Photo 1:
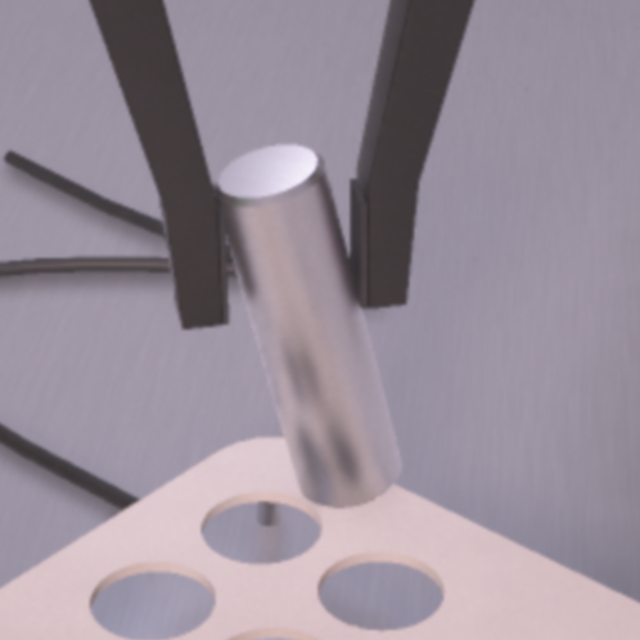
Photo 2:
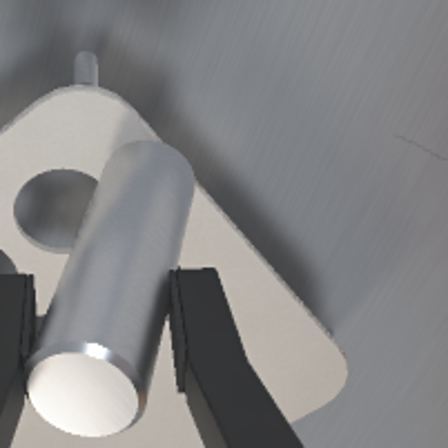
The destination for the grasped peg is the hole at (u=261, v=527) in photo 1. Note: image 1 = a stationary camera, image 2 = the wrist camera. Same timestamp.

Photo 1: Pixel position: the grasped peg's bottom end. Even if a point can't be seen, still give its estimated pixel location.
(351, 478)
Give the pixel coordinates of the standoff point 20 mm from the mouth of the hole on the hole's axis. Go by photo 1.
(258, 438)
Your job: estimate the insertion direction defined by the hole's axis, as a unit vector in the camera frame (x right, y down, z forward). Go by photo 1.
[0.04, 0.86, 0.50]
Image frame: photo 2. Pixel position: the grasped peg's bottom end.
(149, 179)
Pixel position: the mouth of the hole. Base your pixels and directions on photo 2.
(63, 212)
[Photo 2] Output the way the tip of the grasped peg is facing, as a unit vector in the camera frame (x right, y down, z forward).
[0.22, -0.58, 0.78]
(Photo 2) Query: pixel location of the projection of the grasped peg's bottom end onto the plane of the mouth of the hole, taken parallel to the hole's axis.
(148, 174)
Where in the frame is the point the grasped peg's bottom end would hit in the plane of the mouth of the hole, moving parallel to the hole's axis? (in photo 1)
(351, 487)
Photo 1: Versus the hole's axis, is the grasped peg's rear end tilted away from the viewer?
No
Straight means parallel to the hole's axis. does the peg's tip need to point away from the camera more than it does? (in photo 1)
no
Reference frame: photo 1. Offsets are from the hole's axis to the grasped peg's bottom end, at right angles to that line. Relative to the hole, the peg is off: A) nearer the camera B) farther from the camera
B
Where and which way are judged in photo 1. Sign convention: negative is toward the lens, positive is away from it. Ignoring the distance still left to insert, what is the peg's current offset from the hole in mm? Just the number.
12.4
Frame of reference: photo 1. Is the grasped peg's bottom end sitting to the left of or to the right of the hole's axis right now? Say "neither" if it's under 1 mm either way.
Right
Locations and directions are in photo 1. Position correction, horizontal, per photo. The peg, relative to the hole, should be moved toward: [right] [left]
Left
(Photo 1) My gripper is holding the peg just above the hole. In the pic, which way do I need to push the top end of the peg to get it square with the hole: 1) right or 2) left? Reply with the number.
1
